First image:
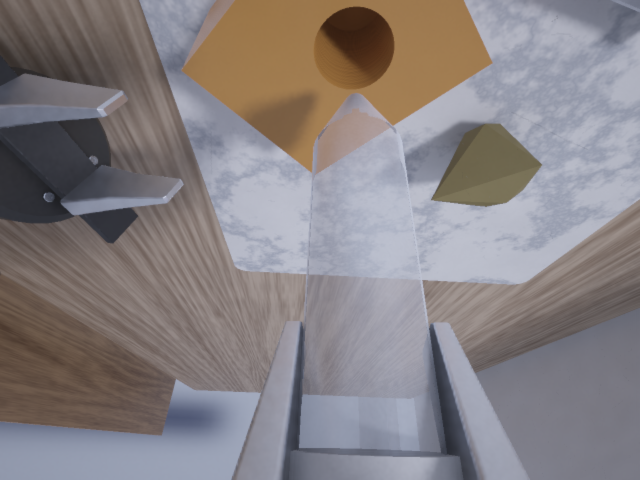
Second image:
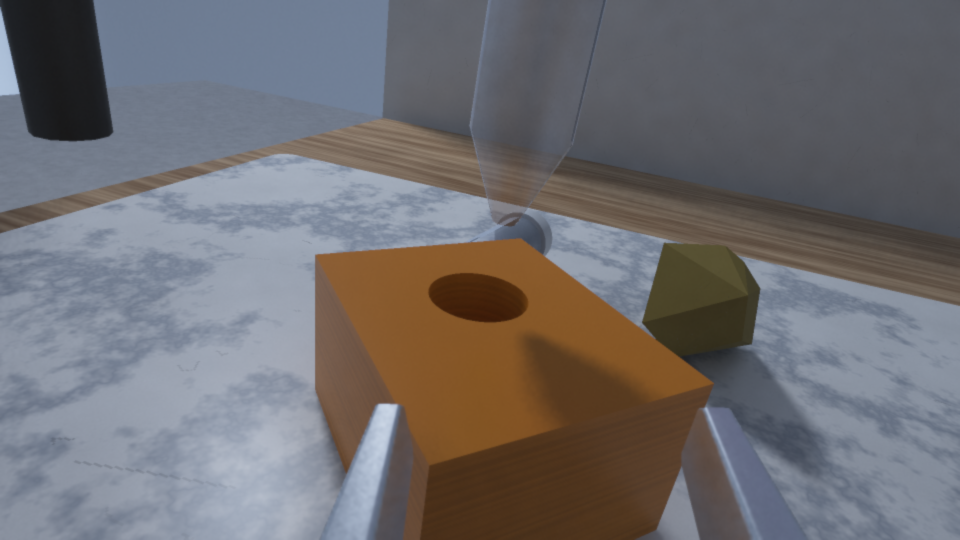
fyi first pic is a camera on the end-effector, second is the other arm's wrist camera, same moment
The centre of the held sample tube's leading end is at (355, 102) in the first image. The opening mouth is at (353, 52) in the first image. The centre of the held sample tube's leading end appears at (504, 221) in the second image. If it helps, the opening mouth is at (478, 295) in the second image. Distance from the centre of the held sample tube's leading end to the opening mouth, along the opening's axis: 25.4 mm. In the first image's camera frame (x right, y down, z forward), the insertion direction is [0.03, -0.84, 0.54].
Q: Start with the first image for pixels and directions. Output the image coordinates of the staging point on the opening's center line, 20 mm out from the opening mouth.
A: (354, 82)
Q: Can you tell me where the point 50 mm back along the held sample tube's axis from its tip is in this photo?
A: (360, 216)
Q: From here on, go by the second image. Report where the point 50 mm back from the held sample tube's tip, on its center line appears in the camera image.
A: (540, 35)
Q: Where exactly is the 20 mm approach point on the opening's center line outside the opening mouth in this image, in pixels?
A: (487, 236)
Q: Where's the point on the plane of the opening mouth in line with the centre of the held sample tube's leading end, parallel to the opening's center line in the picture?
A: (491, 298)
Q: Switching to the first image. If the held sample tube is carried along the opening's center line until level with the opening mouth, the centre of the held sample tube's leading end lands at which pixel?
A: (353, 63)
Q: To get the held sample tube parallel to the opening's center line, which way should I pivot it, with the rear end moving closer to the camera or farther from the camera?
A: Closer
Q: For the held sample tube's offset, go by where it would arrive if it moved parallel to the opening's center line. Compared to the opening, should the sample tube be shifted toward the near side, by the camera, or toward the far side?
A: Toward the near side, 4.2 mm.
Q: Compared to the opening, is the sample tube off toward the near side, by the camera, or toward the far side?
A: Toward the far side, 4.2 mm.
